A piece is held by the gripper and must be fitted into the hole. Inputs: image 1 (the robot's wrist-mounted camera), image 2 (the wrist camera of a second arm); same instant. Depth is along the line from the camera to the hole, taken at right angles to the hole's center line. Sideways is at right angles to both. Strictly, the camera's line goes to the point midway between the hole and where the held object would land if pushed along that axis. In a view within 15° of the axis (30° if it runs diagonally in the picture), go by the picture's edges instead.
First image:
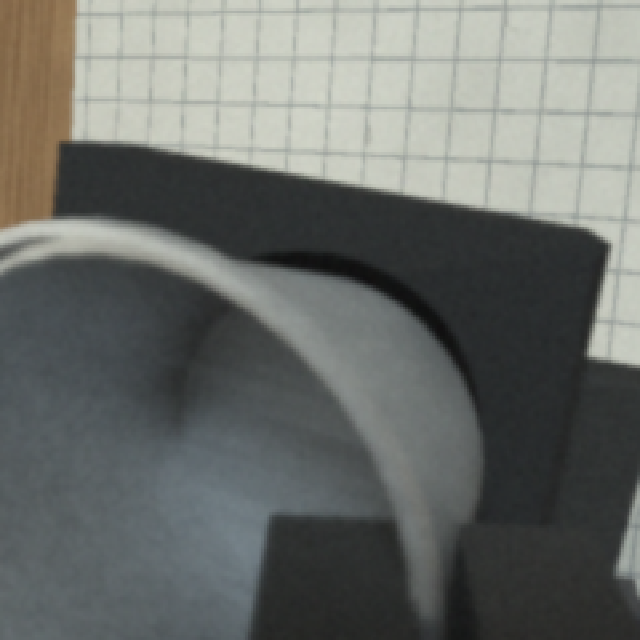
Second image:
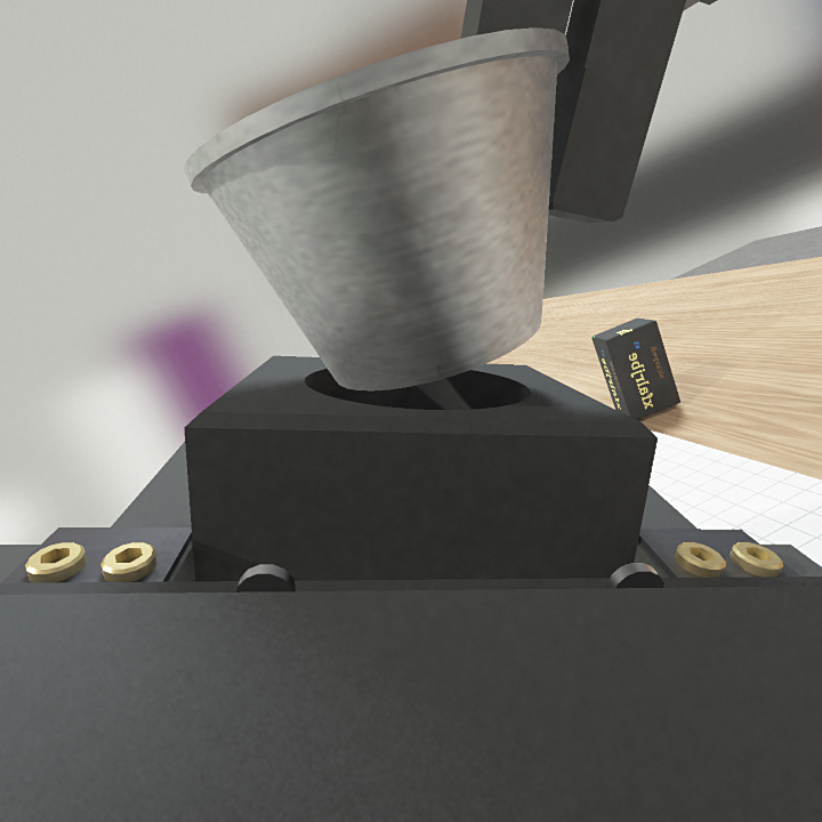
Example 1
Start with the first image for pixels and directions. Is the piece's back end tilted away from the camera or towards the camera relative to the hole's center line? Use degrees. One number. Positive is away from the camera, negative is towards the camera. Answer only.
+13

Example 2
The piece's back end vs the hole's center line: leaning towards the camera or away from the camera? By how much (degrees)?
13° away

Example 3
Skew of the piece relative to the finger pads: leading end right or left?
right

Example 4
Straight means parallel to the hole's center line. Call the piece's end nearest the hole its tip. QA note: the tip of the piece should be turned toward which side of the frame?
Left

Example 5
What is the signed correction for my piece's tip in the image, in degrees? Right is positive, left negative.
-17°
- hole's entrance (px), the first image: (307, 426)
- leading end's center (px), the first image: (322, 444)
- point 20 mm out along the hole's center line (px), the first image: (278, 476)
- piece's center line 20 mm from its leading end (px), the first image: (220, 507)
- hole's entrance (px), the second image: (417, 381)
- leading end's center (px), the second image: (434, 344)
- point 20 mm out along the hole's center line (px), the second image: (424, 264)
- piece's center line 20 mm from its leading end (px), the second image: (401, 227)
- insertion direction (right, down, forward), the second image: [-0.05, 0.97, 0.26]
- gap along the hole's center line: 6.7 mm
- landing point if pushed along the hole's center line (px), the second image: (432, 382)
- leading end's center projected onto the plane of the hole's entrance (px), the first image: (330, 429)

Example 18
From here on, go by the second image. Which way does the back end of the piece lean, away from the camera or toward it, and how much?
Toward the camera, 10 degrees.

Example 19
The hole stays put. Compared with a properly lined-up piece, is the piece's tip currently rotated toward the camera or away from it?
The tip is rotated 10° away from the camera.
